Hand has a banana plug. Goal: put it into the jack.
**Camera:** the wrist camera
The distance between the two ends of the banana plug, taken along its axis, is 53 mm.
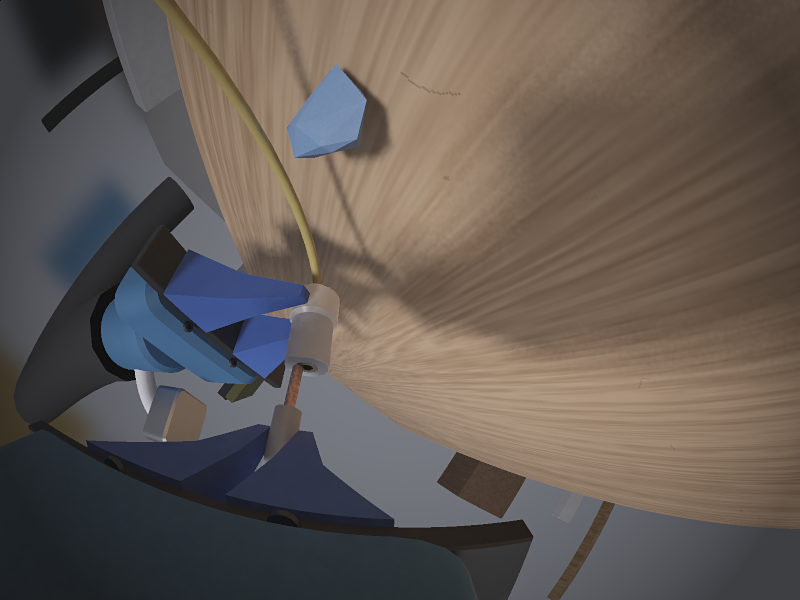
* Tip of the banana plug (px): [298, 366]
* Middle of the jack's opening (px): [306, 367]
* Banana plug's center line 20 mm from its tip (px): [287, 416]
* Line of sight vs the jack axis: 65.0 deg
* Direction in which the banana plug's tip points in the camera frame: [0.01, -0.72, 0.69]
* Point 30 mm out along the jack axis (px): [298, 448]
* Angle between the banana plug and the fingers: 45.1 deg
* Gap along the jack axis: 0.3 mm
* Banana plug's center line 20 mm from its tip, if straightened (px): [292, 418]
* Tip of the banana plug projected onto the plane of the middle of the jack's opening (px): [298, 365]

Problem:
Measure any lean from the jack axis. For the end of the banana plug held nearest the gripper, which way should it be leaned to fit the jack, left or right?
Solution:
right

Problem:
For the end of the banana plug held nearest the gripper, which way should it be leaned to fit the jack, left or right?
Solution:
right

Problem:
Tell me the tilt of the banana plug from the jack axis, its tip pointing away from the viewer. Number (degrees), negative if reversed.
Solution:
5.3

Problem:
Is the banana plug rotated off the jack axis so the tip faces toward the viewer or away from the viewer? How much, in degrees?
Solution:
5.3 deg away
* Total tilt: 7.1 deg
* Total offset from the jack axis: 3.1 mm
